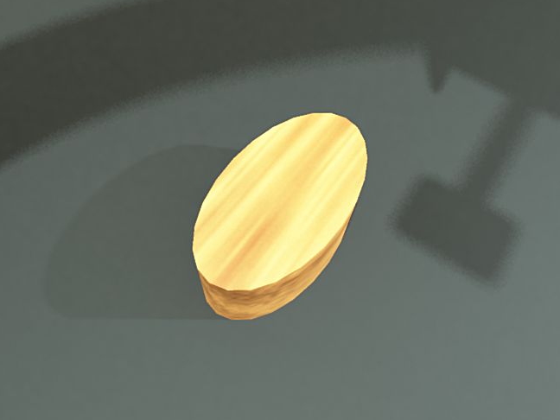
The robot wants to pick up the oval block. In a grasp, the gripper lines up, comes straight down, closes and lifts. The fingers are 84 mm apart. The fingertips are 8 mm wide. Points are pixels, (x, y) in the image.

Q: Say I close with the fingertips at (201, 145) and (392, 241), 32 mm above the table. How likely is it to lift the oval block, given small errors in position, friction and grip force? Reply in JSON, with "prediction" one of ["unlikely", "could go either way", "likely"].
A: {"prediction": "could go either way"}
